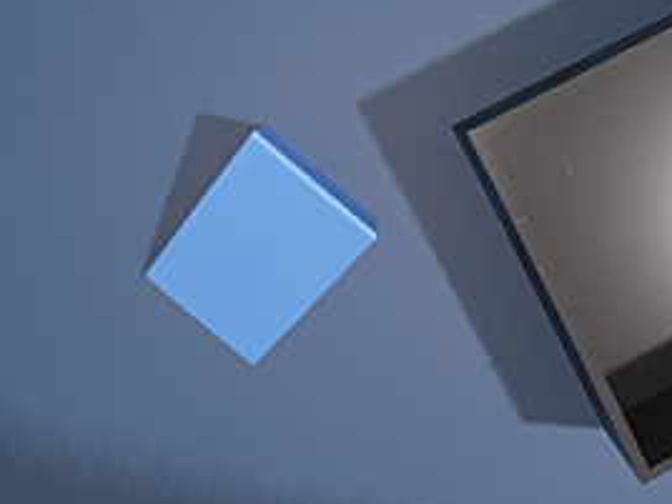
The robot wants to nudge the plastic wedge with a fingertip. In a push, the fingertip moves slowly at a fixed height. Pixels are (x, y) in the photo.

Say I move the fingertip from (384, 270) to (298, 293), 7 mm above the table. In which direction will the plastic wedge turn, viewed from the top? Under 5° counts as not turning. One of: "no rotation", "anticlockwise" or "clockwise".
clockwise
